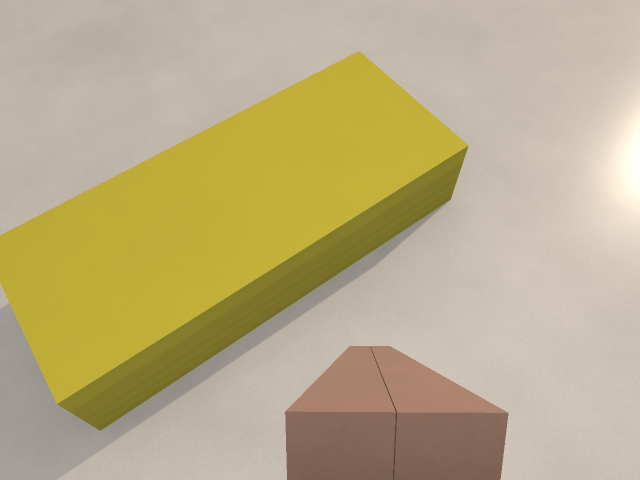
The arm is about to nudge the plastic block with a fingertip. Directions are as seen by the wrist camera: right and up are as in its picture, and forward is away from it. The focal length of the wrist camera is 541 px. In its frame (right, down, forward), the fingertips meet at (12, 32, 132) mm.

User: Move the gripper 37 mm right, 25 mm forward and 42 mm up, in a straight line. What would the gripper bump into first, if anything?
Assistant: Nothing

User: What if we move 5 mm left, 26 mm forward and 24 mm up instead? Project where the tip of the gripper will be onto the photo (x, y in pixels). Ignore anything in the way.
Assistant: (342, 269)
